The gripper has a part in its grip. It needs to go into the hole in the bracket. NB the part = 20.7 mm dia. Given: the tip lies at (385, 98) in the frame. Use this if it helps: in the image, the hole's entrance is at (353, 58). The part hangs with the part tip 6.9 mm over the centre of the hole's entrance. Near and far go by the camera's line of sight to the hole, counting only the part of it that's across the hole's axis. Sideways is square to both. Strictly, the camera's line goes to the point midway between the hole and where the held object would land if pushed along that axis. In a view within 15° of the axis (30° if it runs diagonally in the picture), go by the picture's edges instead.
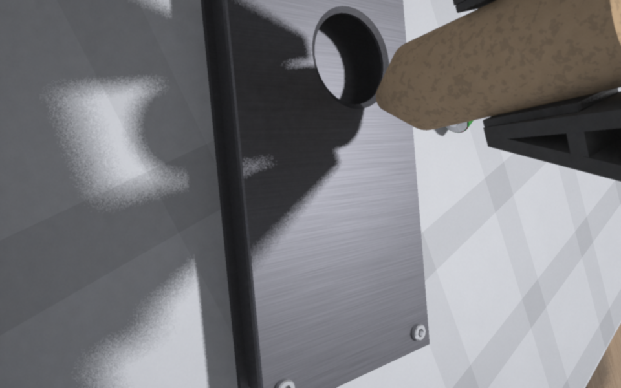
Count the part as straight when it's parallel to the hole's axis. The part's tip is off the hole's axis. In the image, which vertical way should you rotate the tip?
Up
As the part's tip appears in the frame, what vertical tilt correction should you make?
Tip tilted up
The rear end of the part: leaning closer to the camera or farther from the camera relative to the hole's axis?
Closer
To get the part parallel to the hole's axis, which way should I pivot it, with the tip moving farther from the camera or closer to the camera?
Closer
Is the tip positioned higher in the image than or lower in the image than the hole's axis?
Lower
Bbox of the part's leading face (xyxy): [375, 86, 394, 110]
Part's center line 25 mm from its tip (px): (468, 70)
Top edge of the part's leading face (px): (381, 86)
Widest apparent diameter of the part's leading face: 25 px
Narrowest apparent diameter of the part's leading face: 18 px
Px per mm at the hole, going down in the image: 3.9
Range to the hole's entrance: 11.9 cm
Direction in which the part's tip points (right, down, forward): [-0.55, 0.06, 0.84]
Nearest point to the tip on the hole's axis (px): (371, 50)
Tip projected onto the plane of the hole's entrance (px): (366, 103)
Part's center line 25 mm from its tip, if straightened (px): (472, 75)
